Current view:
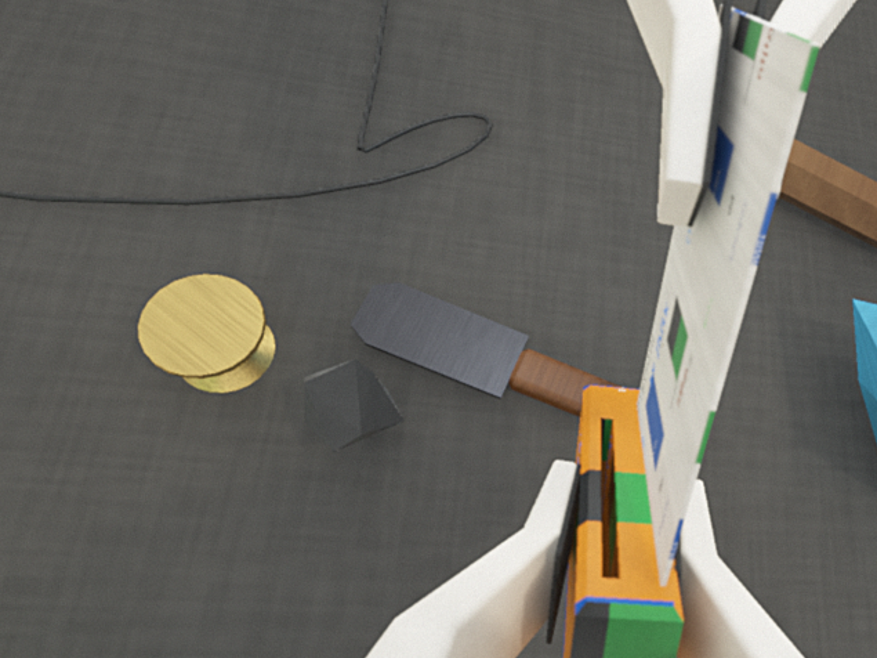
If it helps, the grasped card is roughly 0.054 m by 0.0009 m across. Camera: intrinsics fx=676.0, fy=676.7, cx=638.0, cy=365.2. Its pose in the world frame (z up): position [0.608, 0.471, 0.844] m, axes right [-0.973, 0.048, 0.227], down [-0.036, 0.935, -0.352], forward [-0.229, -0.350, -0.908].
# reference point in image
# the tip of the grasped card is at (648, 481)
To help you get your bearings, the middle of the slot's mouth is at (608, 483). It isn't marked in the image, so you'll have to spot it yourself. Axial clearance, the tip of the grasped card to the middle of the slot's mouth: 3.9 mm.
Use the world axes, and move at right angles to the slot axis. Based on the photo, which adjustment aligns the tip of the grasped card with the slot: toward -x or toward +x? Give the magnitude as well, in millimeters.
+x, 7.2 mm

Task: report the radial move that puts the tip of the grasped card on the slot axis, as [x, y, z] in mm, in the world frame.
[7.2, -3.4, -3.2]

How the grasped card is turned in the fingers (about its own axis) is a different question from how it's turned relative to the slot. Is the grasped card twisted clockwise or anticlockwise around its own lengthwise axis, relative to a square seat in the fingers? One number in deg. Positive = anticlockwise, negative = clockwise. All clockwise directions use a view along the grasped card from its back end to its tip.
7

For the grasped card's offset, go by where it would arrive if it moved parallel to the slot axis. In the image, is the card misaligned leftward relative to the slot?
No

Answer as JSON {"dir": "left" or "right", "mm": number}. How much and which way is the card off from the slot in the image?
{"dir": "right", "mm": 8.2}

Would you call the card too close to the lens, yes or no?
Yes

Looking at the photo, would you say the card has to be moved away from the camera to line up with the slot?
Yes

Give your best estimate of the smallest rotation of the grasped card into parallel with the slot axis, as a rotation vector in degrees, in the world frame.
[7, 1, 1]

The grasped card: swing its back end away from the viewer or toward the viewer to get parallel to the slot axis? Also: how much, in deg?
away, 6°

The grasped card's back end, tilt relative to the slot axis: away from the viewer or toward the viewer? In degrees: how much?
toward, 6°

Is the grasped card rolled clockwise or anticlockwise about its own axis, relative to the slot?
anticlockwise

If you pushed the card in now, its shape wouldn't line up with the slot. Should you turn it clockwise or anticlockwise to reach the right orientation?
Turn it clockwise.

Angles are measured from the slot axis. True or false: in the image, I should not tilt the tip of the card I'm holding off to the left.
True

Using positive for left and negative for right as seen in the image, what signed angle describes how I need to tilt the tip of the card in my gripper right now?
-3°
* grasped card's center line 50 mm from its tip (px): (702, 256)
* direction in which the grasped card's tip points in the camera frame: [-0.17, 0.84, 0.51]
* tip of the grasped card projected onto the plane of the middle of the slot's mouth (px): (646, 496)
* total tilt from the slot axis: 7°
